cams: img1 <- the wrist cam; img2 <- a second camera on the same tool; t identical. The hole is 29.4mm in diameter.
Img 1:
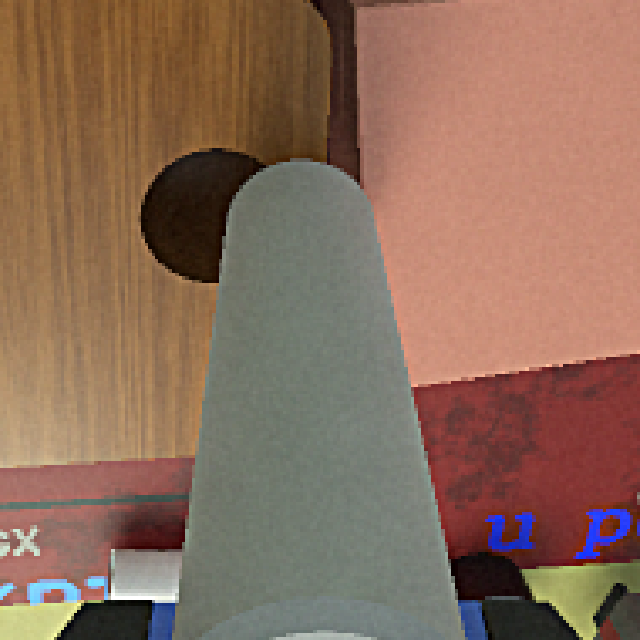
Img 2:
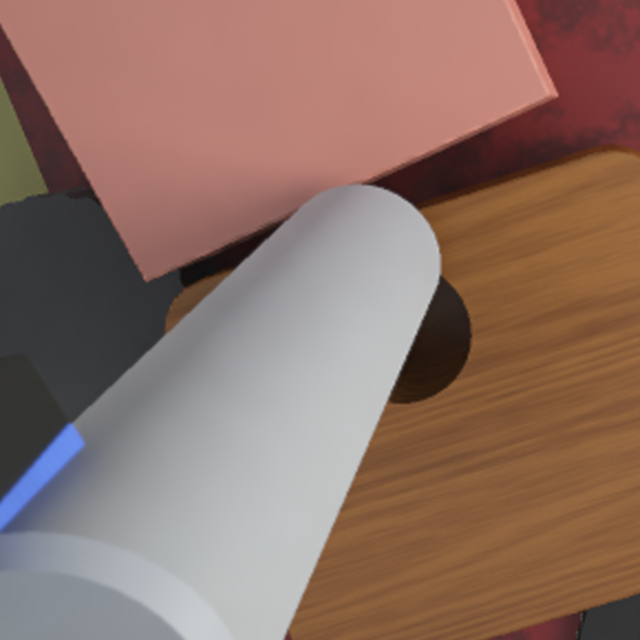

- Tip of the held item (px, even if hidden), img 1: (300, 226)
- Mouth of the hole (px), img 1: (215, 218)
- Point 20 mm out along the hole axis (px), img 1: (225, 265)
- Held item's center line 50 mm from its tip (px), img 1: (306, 358)
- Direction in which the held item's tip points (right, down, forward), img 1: [0.00, -0.44, 0.90]
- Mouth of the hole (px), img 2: (397, 333)
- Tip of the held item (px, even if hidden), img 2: (365, 256)
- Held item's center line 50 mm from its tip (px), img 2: (289, 365)
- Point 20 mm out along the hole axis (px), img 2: (374, 359)
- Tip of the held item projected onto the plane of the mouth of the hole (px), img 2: (369, 253)
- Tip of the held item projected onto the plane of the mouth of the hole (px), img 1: (297, 218)
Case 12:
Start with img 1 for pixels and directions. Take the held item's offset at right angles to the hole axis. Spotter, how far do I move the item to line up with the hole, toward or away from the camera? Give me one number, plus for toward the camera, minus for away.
+5.3 mm
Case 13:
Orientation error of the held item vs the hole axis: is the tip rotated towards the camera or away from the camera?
Away
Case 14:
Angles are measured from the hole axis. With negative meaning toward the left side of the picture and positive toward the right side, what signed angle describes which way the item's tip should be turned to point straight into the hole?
-7.9°
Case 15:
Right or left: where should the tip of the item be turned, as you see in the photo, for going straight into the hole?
left
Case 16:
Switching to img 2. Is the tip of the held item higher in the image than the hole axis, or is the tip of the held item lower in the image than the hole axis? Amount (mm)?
Higher, 16.0 mm
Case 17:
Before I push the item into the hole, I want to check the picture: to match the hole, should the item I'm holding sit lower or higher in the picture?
lower
